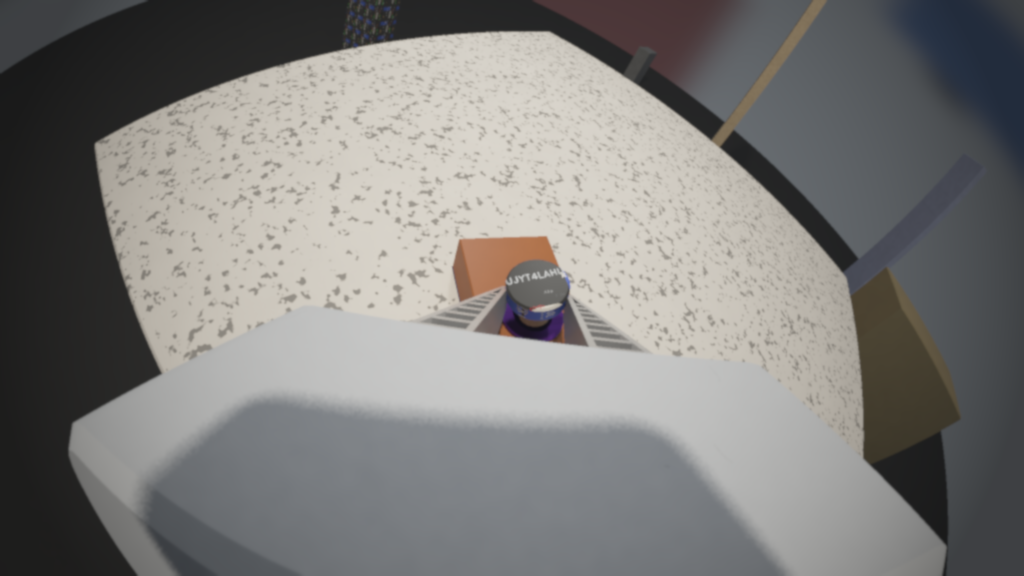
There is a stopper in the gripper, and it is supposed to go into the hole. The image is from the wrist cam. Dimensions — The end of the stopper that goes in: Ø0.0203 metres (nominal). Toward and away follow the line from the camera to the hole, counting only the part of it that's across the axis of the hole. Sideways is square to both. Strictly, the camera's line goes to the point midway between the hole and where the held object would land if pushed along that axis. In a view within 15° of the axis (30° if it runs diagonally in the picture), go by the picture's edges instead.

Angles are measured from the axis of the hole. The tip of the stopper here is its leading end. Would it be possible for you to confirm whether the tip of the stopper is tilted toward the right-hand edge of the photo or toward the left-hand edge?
It is tilted toward the right-hand edge.
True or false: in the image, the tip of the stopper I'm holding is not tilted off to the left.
True
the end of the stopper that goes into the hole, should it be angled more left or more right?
left
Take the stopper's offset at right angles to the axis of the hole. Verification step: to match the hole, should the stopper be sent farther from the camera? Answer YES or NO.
YES
